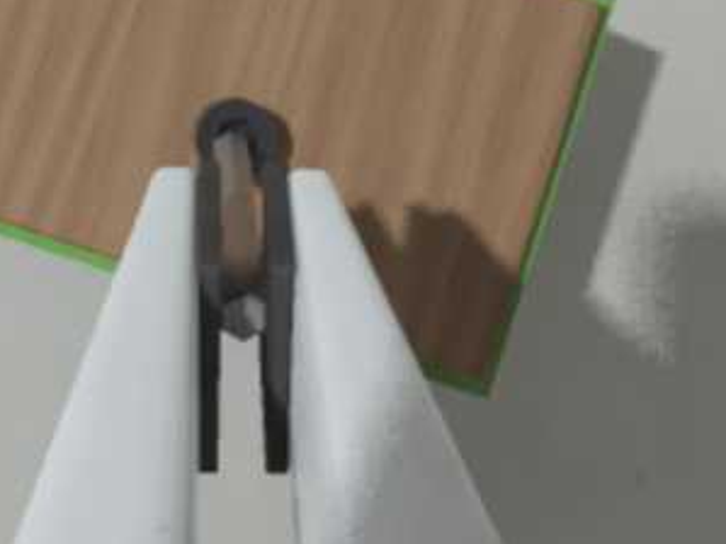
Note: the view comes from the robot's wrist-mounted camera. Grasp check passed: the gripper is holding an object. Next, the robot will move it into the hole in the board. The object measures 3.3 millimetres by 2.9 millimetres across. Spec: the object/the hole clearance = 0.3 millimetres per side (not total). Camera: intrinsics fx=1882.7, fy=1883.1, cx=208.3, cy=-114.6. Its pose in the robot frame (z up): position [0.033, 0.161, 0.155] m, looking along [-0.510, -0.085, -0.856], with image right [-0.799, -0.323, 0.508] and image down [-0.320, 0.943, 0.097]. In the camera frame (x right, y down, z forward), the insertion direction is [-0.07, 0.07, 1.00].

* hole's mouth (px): (236, 140)
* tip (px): (230, 149)
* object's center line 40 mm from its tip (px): (242, 305)
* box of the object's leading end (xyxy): [213, 131, 247, 167]
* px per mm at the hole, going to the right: 11.6
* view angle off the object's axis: 14°
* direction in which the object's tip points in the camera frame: [-0.01, -0.11, 0.99]
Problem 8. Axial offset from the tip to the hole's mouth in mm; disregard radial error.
Can't tell exactly from nearly end-on: probably 0 to 14 mm. A look from the side would settle it.
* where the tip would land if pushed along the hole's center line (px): (228, 148)
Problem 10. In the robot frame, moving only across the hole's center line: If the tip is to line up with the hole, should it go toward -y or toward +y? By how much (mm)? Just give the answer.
-y, 0.9 mm
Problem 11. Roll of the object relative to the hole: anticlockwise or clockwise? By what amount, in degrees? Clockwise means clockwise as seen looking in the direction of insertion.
anticlockwise, 18°
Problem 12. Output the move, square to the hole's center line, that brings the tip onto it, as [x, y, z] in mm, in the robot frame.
[-0.4, -0.9, 0.2]
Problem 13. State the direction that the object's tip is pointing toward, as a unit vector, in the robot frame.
[-0.47, -0.18, -0.87]
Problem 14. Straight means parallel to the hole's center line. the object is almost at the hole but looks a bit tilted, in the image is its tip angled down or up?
its tip is angled up.
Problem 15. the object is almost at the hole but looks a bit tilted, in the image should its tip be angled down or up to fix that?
its tip should be angled down.
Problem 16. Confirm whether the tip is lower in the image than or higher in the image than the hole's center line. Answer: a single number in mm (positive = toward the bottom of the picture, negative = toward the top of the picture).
0.7
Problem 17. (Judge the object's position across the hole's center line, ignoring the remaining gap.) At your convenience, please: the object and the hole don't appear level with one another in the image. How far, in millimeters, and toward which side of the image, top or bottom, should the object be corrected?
Toward the top, 0.7 mm
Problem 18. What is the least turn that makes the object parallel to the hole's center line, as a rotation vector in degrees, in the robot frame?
[9, 0, -5]
